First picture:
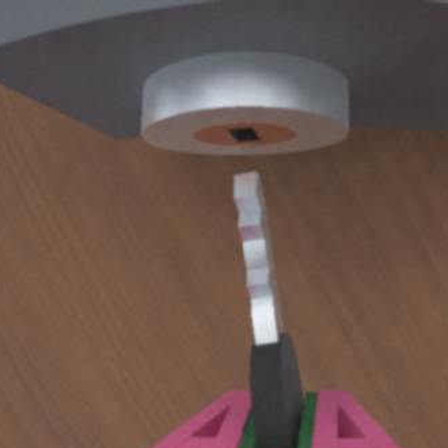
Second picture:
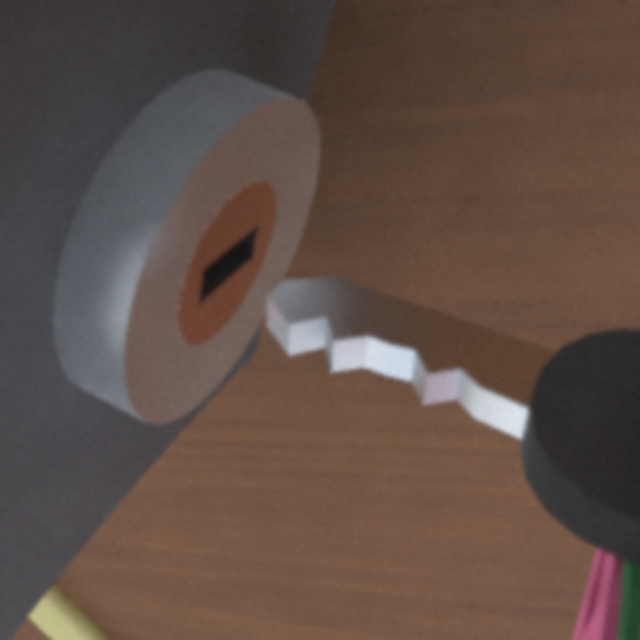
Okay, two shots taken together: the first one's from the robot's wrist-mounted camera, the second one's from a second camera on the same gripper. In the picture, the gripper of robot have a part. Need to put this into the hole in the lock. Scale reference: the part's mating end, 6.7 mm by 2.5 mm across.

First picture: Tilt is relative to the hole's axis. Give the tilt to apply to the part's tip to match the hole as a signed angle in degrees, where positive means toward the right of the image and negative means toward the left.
+8°

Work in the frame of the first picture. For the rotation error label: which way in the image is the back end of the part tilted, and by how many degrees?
Right, 8°

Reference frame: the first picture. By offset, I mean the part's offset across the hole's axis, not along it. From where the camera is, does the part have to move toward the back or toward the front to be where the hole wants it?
back

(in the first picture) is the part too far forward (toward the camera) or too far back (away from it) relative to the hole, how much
too far forward, 2.7 mm

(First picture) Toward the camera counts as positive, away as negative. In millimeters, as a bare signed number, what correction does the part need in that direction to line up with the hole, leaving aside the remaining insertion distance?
-2.7
